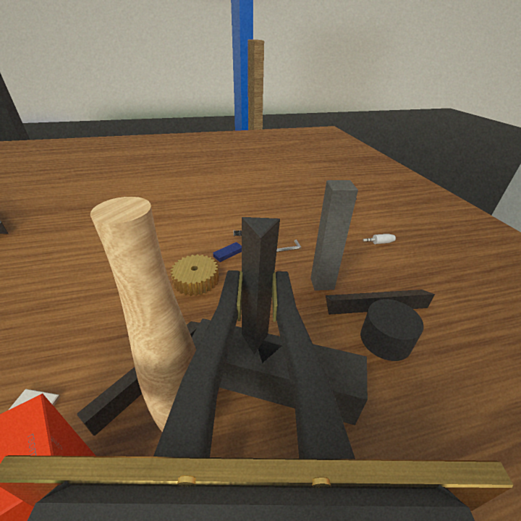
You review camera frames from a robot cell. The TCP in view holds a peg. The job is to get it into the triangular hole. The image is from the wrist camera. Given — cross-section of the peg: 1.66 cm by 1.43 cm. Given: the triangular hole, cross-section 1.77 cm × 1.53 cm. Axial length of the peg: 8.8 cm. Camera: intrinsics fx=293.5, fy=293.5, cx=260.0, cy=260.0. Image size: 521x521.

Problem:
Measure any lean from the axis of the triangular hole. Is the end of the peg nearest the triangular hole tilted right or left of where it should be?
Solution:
left
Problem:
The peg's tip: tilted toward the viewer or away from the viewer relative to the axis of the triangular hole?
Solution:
Away
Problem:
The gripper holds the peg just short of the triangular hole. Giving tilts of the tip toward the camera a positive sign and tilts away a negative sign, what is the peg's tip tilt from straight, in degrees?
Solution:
-4°
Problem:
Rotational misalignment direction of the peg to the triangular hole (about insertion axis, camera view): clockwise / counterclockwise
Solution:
counterclockwise
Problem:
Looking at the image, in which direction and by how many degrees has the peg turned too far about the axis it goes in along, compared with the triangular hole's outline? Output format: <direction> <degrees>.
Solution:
counterclockwise 15
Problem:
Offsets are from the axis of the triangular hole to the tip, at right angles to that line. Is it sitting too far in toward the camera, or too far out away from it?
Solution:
Too far out away from it
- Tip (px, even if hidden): (254, 341)
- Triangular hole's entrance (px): (266, 348)
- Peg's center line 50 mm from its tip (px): (257, 285)
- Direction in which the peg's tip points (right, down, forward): [-0.04, 0.74, 0.67]
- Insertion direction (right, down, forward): [-0.02, 0.79, 0.61]
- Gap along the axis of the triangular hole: 2.2 mm
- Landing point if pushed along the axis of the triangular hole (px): (254, 343)
